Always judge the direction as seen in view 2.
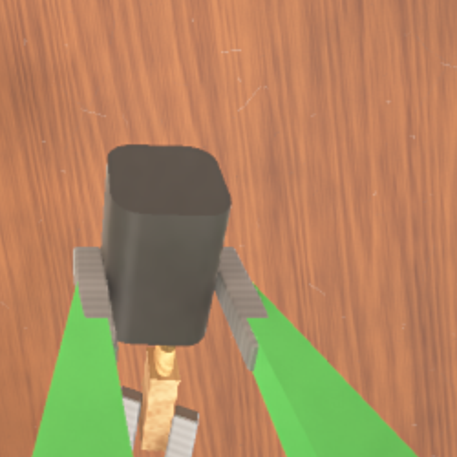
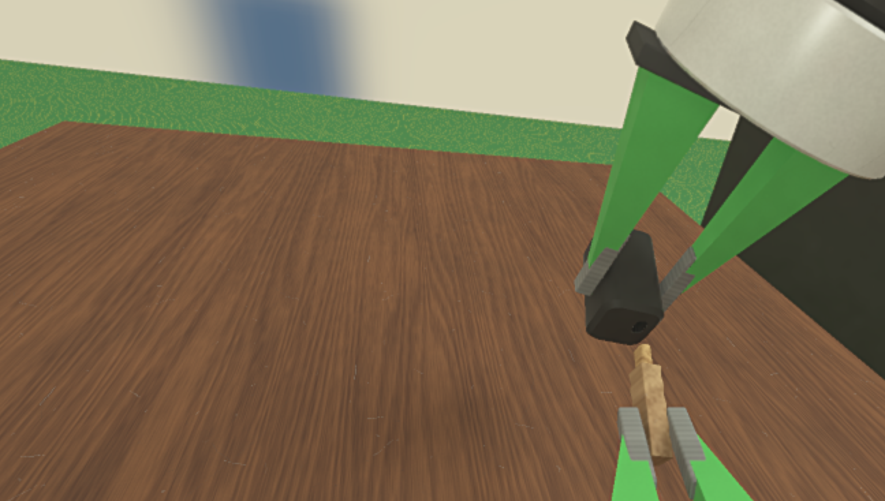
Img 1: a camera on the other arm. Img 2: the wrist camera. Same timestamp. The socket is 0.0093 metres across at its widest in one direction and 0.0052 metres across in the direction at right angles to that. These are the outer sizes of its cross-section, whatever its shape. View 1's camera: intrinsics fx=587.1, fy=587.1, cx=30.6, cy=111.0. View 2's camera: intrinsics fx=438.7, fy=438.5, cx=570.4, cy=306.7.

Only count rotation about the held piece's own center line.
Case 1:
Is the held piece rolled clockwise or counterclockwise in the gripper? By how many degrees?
Clockwise, 19°
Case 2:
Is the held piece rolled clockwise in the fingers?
Yes
